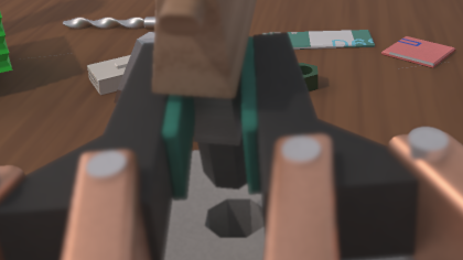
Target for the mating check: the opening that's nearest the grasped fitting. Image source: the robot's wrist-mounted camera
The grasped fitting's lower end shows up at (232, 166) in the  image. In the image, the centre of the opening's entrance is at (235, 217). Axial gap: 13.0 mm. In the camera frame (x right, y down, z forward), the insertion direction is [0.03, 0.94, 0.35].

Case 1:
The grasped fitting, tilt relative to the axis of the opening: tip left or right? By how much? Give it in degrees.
3 degrees right
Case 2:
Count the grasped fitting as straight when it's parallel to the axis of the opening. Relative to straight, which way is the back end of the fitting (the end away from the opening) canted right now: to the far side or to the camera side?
Camera side
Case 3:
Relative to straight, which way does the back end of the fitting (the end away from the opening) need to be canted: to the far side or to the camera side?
Far side
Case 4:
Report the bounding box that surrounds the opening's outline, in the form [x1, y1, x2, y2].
[205, 198, 266, 238]
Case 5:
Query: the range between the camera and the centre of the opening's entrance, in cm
13.6 cm
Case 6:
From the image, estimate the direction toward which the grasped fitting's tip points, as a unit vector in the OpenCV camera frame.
[0.04, 0.75, 0.66]
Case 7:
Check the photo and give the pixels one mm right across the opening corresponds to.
4.8
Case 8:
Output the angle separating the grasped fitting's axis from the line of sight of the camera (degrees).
35
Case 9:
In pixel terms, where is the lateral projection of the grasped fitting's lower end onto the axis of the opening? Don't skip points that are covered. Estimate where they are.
(232, 164)
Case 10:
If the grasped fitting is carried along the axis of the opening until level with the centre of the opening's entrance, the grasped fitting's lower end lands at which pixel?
(235, 219)
